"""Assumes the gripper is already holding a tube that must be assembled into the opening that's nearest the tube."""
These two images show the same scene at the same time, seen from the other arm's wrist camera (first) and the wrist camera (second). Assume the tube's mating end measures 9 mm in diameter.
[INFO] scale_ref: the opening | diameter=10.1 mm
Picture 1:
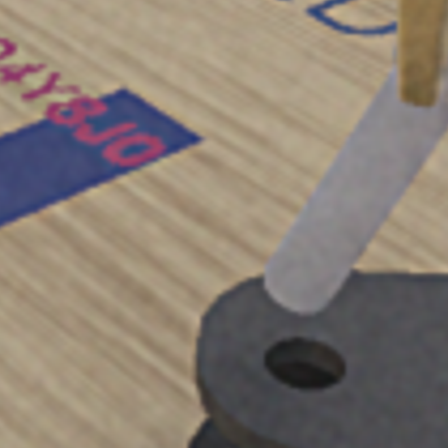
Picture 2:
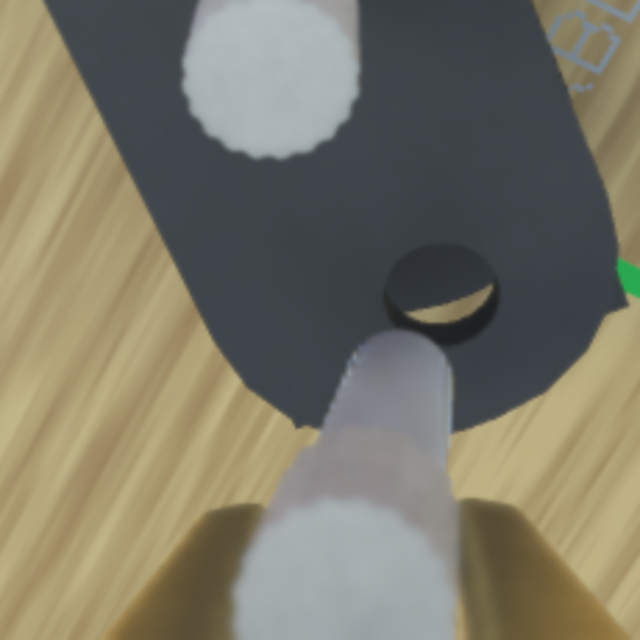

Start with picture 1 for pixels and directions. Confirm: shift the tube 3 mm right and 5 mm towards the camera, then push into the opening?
No. Swing the tube's back end 21° left, pivoting on its tip. Then make that move, and push it straight in.

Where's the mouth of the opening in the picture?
(305, 363)

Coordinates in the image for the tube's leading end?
(292, 290)

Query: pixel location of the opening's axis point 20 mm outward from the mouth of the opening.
(324, 232)

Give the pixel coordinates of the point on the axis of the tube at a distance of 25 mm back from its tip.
(393, 139)

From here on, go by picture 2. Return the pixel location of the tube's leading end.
(399, 382)

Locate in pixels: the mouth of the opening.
(441, 295)

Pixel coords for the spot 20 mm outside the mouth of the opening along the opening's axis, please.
(459, 436)

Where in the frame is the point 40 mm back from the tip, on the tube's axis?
(358, 550)

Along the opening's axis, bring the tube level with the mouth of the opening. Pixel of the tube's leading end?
(396, 333)

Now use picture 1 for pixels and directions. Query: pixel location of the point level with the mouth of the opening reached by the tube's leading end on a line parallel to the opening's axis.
(286, 337)
